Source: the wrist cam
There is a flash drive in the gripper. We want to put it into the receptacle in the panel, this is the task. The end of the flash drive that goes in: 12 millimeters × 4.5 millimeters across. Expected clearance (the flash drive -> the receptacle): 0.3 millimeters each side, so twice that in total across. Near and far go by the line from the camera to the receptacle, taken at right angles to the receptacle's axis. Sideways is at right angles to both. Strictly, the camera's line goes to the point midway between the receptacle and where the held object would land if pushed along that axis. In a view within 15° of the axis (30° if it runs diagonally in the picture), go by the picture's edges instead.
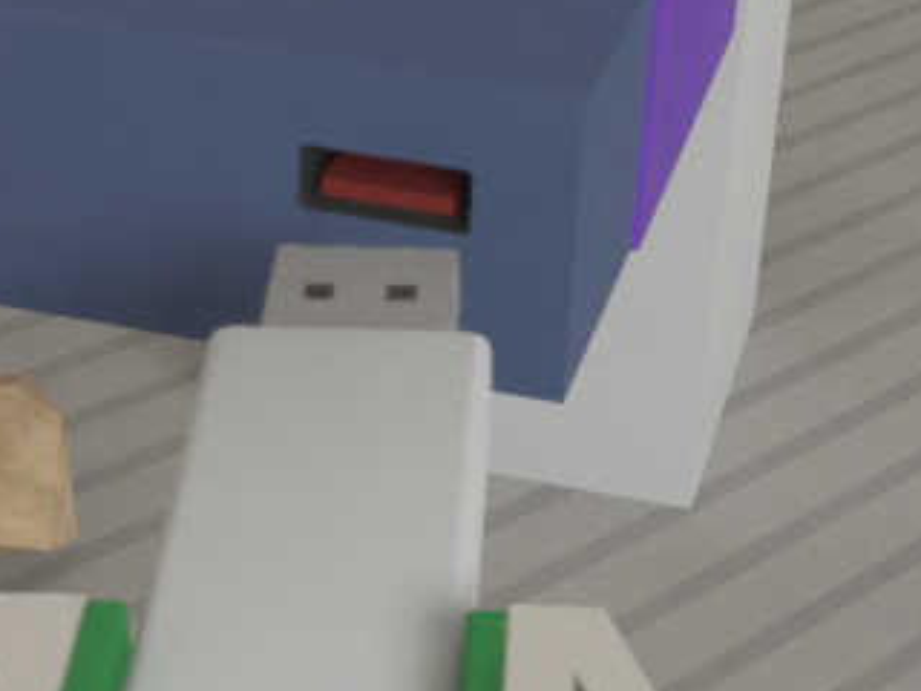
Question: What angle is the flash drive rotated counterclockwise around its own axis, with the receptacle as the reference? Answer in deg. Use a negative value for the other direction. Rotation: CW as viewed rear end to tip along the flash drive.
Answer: 2
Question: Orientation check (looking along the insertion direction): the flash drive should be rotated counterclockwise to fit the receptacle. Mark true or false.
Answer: False
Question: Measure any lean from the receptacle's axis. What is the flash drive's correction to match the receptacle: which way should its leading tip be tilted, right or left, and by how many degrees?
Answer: Right, 13 degrees
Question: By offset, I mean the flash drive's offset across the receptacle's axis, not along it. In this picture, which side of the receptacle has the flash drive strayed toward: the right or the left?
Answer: It has strayed toward the right.
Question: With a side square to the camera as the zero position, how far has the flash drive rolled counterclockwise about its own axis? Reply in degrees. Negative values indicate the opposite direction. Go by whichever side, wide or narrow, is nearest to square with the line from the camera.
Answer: 9
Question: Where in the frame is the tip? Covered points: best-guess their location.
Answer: (368, 273)
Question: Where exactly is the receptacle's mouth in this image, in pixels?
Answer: (384, 189)
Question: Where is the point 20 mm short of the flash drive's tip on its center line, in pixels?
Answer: (339, 455)
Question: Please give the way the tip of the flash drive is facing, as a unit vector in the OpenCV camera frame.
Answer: [0.01, -0.52, 0.85]
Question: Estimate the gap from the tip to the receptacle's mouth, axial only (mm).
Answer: 10
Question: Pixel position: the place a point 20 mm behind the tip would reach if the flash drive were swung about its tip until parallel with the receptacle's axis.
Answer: (270, 426)
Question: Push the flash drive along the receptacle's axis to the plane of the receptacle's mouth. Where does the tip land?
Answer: (410, 208)
